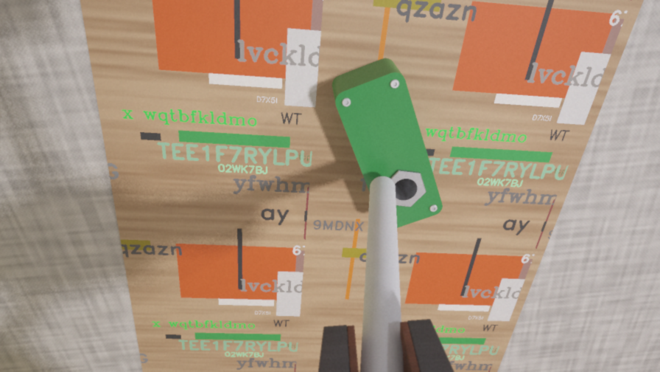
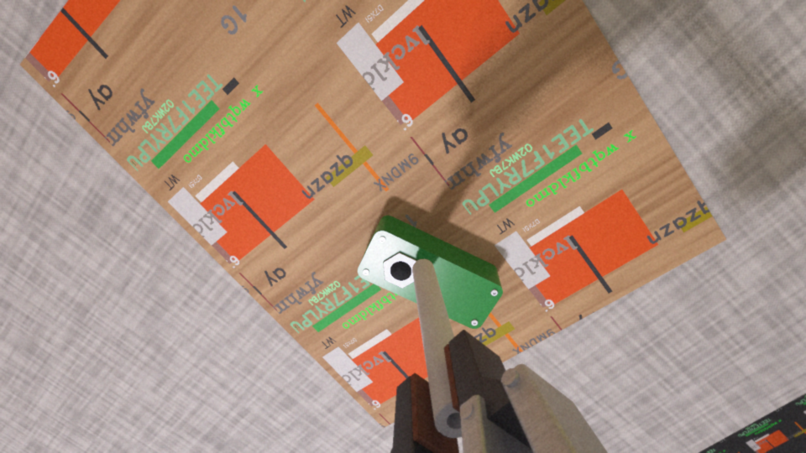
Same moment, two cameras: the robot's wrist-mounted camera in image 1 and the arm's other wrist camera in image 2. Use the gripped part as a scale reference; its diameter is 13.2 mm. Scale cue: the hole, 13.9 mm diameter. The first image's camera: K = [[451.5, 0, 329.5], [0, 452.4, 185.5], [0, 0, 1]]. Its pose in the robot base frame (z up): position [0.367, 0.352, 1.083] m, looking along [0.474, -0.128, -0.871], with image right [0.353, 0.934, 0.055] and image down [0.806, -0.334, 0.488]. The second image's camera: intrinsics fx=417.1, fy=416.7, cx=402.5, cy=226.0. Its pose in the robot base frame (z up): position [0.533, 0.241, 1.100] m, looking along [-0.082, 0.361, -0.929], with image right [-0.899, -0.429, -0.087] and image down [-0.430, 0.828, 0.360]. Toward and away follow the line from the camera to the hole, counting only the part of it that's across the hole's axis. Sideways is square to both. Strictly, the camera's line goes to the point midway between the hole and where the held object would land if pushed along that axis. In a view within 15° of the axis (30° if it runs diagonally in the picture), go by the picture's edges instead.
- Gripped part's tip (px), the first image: [382, 187]
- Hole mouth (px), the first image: [404, 189]
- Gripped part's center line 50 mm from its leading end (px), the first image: [382, 243]
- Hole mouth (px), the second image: [400, 271]
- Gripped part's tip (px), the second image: [423, 269]
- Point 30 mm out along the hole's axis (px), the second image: [395, 295]
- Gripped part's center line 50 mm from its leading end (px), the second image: [431, 306]
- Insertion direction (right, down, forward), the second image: [0.09, -0.36, 0.93]
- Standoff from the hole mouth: 7.1 mm
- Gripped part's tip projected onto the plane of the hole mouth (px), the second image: [423, 264]
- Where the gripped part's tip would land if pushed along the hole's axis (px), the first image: [380, 181]
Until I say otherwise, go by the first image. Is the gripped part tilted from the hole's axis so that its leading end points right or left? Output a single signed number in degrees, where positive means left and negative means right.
-8
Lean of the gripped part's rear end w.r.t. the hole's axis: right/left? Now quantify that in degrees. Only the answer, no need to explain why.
Left, 8°
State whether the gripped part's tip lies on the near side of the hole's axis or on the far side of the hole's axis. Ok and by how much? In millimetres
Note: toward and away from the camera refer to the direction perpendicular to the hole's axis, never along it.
Near side, 10.4 mm
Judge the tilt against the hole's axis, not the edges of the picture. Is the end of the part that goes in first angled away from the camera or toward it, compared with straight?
away
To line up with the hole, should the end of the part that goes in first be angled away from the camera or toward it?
toward
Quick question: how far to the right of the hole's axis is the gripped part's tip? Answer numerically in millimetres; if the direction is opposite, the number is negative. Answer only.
-10.8
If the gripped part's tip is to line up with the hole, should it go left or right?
Right
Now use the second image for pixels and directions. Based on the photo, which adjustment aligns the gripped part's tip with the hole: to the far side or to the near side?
Far side
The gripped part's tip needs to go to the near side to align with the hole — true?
No
